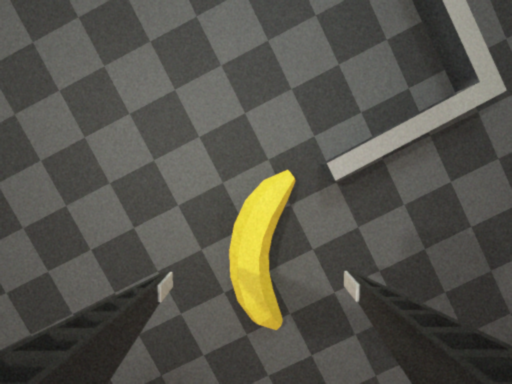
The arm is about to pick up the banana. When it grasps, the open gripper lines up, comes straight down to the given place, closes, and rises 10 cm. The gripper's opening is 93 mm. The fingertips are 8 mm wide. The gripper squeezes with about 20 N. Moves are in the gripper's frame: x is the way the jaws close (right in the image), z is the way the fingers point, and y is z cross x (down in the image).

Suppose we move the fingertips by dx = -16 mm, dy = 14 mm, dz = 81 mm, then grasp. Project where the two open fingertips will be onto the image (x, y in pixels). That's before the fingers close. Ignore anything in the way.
(187, 255) and (293, 254)

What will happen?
It's held firmly, and lifts cleanly.
